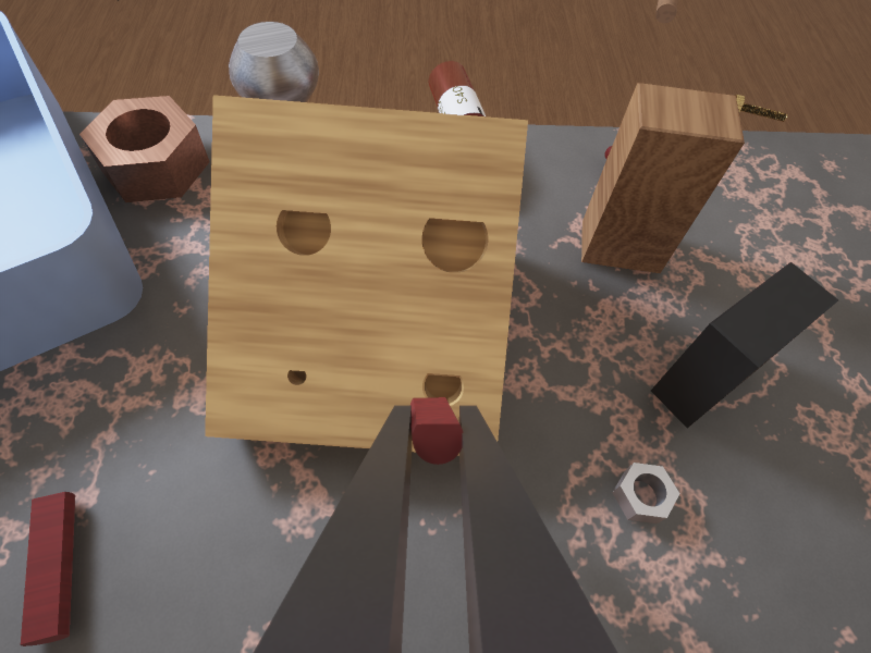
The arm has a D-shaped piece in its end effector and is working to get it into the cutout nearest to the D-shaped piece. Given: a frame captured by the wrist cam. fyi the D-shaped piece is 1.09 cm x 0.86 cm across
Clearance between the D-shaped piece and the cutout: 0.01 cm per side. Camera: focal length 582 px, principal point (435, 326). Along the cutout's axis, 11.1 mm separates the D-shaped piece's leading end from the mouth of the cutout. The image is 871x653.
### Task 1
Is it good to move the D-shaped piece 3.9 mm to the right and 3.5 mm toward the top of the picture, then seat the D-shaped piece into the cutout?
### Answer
No. Swing the D-shaped piece's back end 3° to the left and 7° toward the bottom of the picture, pivoting on its tip. Roll it 4° clockwise, as seen from its back end. Then make that move, and push it straight in.
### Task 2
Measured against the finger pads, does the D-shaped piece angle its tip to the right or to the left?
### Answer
left
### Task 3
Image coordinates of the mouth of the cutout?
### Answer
(443, 386)
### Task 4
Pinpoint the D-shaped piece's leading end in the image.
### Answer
(429, 408)
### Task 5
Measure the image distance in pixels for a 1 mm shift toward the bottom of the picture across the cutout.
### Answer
3.3
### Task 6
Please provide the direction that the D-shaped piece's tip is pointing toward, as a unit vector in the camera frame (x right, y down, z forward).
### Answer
[-0.06, -0.02, 1.00]
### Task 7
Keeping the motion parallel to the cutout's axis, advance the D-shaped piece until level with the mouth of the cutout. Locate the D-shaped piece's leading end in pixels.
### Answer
(429, 398)
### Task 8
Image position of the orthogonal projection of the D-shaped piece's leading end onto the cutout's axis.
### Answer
(443, 396)
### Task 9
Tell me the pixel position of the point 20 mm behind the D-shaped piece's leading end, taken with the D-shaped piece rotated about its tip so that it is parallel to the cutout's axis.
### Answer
(428, 431)
